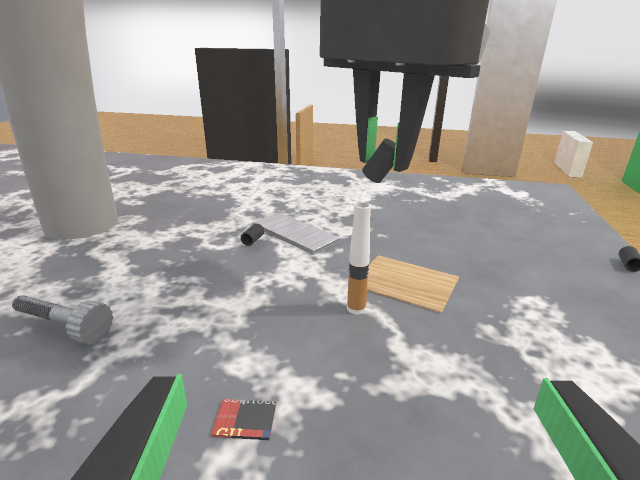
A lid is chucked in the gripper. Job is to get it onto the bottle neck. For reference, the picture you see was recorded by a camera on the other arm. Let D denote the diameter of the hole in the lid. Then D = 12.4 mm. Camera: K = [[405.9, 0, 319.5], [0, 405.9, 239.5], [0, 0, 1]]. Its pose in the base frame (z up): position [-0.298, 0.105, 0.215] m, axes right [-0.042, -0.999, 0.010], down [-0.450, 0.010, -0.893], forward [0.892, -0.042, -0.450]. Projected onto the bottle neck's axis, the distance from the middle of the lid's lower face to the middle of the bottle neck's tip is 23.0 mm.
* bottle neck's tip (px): (362, 205)
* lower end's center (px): (371, 175)
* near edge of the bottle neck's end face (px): (362, 208)
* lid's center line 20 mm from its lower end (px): (389, 152)
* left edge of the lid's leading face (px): (361, 169)
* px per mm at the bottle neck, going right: 1.4
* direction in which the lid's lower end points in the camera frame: [-0.50, 0.66, 0.57]
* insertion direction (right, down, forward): [-0.01, 0.89, 0.45]
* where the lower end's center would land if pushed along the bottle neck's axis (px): (369, 207)
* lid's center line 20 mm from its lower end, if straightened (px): (373, 145)
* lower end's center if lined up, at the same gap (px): (364, 173)
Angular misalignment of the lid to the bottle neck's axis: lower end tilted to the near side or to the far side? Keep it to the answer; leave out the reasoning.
far side
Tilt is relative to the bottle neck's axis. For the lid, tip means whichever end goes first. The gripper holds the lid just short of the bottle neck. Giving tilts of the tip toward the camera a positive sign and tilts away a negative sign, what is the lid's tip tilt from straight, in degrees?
-9.8°
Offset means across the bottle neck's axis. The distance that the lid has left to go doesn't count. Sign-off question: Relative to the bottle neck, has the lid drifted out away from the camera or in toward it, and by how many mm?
In toward the camera, 3.6 mm
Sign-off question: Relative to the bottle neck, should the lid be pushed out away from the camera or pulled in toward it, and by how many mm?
Out away from the camera, 3.6 mm
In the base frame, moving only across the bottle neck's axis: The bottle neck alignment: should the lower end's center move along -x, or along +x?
+x
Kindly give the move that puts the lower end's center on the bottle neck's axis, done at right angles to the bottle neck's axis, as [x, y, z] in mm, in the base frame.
[4.3, 4.0, 0.0]
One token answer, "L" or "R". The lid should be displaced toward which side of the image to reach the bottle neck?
L
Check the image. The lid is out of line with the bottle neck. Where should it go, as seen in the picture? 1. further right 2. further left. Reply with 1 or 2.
2
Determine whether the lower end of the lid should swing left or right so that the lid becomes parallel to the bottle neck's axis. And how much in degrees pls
right, 30.6°
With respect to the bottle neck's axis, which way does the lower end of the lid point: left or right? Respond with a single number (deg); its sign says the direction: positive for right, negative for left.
-30.6
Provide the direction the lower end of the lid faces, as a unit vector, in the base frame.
[0.23, 0.48, -0.85]
